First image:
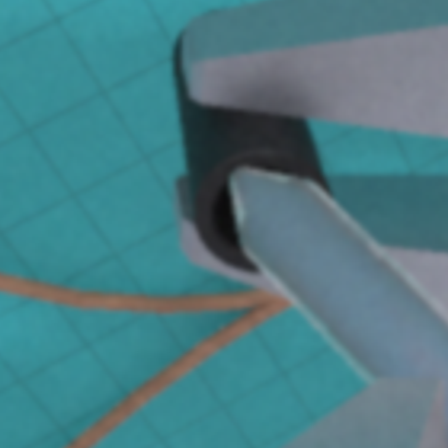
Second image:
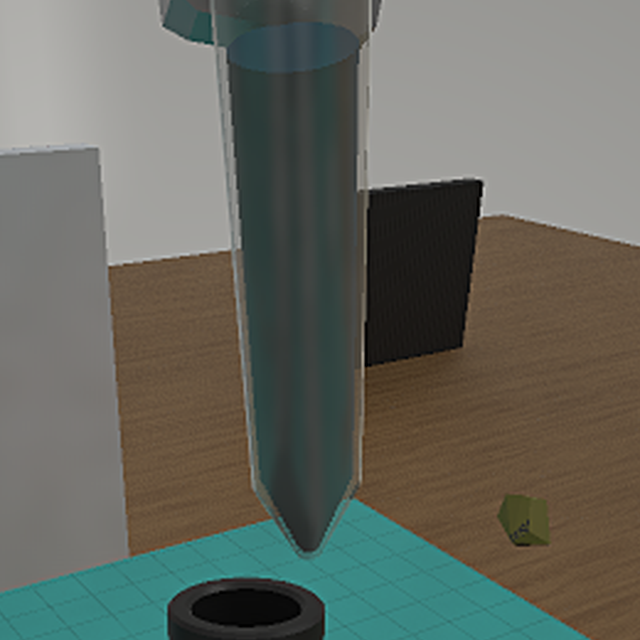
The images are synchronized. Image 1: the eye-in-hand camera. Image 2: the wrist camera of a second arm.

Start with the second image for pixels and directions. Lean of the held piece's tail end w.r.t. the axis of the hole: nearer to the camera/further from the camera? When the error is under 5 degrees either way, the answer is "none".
Nearer
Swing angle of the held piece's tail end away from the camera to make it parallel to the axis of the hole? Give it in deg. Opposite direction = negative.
24
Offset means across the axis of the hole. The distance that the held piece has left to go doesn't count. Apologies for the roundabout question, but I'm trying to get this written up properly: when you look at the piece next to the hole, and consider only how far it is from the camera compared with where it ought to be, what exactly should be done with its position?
Move it closer to the camera
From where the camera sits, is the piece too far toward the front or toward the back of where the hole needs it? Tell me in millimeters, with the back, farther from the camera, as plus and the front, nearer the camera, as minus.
+3.5 mm
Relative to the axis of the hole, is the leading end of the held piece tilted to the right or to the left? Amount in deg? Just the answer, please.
3 degrees right
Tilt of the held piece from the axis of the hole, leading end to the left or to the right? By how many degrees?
3 degrees right
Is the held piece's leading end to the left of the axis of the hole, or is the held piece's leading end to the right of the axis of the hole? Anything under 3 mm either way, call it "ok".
Right
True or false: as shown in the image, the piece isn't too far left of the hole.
True
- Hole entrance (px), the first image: (265, 215)
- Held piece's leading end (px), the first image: (241, 178)
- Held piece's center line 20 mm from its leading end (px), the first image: (347, 285)
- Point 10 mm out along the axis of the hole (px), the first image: (275, 261)
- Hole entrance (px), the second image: (246, 603)
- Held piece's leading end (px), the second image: (308, 551)
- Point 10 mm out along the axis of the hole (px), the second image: (246, 497)
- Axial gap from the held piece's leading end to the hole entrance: 3.9 mm
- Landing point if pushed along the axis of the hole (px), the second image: (307, 590)
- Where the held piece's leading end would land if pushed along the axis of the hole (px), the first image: (237, 161)
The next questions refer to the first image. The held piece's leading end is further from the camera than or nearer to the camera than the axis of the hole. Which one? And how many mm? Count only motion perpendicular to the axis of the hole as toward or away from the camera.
6.5 mm nearer
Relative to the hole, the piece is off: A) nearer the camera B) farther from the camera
A
